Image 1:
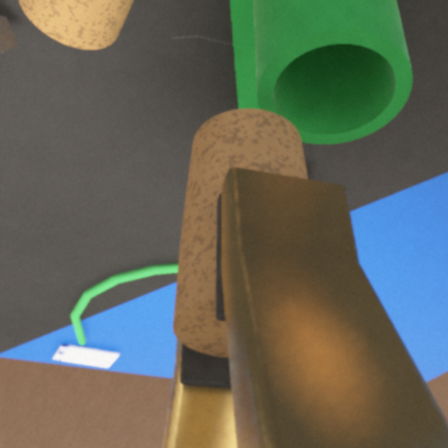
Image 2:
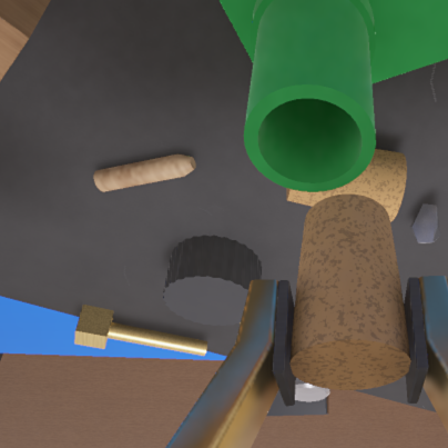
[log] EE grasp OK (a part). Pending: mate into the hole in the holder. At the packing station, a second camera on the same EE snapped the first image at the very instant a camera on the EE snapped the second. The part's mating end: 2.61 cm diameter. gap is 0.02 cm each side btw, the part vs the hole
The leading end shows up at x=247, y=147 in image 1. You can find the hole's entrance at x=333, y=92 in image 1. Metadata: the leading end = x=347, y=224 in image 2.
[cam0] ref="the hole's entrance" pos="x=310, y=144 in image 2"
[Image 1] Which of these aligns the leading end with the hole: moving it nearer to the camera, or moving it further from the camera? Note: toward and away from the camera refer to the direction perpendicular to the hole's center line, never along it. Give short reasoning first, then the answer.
Image 1: leading end at x=247, y=147, hole at x=333, y=92
Image 2: leading end at x=347, y=224, hole at x=310, y=144
Let g be the gap along the axis, d the offset away from image 1's camera, and s the offset to the right in image 1
s ≈ -19.4 mm
In image 1 it looks 8.2 mm out along the axis: 0.71 g + 0.7 d + 0.07 s = 8.2
In image 2 it looks 20.0 mm out along the axis: 0.64 g - 0.36 d - 0.67 s = 20.0
Solving: g = 11.9 mm, d = 1.6 mm
So: Nearer
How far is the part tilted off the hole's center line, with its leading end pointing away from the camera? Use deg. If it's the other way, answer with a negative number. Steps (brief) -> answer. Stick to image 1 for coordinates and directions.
If it were straight, the part would be seen about 49° from end-on
It's seen about 49° from end-on
Its rear end leans 49 - 49 = 0°
So: 0
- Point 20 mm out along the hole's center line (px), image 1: x=342, y=165
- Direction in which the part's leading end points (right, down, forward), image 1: [-0.01, -0.86, 0.51]
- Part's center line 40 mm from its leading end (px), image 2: x=350, y=358
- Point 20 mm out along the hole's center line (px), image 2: x=308, y=203
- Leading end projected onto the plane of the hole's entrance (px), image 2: x=346, y=193
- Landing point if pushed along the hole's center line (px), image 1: x=246, y=107
